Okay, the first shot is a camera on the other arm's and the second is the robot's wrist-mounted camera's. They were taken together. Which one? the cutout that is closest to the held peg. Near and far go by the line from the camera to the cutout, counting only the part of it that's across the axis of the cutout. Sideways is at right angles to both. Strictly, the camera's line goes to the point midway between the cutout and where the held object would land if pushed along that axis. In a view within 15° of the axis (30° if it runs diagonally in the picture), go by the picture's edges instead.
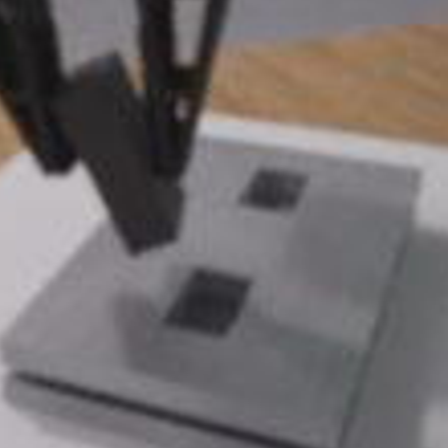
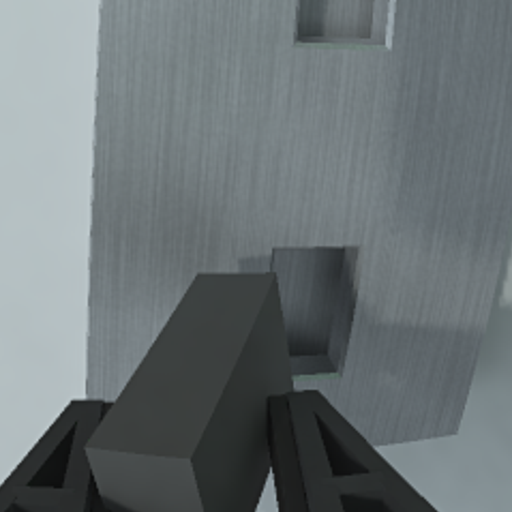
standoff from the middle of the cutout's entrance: 12 mm
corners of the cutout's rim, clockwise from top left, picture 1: [195, 265], [255, 277], [223, 336], [158, 321]
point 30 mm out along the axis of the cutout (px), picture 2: [377, 440]
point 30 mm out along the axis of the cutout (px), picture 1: [217, 160]
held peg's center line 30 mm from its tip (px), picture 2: [170, 499]
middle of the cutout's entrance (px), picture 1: [208, 299]
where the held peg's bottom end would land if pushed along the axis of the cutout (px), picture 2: [231, 295]
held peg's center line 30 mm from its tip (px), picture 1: [94, 92]
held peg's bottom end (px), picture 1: [159, 225]
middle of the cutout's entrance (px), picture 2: [309, 317]
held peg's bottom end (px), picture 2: [247, 338]
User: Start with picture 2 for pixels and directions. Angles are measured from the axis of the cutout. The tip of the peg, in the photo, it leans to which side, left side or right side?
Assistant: right
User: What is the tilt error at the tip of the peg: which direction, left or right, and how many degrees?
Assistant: Right, 25°
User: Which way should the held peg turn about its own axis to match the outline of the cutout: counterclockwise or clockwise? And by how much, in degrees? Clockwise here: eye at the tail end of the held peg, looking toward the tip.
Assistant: clockwise, 14°
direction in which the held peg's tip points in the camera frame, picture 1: [0.44, 0.80, 0.40]
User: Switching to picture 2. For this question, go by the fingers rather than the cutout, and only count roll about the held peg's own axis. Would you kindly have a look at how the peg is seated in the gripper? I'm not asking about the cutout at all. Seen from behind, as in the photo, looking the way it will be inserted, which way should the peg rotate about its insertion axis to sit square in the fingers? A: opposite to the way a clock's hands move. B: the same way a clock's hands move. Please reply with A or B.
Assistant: B
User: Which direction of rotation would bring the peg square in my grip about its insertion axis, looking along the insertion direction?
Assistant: Clockwise
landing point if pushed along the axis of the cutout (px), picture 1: [158, 276]
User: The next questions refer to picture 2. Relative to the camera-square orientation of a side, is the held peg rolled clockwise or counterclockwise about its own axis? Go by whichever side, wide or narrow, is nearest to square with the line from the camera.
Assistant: counterclockwise
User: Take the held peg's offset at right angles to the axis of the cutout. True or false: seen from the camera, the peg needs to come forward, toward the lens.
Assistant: False
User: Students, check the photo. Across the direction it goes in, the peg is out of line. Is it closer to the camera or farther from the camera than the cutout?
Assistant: Closer
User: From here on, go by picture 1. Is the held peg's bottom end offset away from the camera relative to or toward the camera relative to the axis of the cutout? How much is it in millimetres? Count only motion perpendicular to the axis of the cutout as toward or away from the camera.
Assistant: away, 8 mm
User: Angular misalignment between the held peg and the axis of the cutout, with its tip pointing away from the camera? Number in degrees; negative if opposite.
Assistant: -3
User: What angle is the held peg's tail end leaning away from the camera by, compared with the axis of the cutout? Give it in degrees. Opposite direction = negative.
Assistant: 3
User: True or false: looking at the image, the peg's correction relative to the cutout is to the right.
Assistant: True
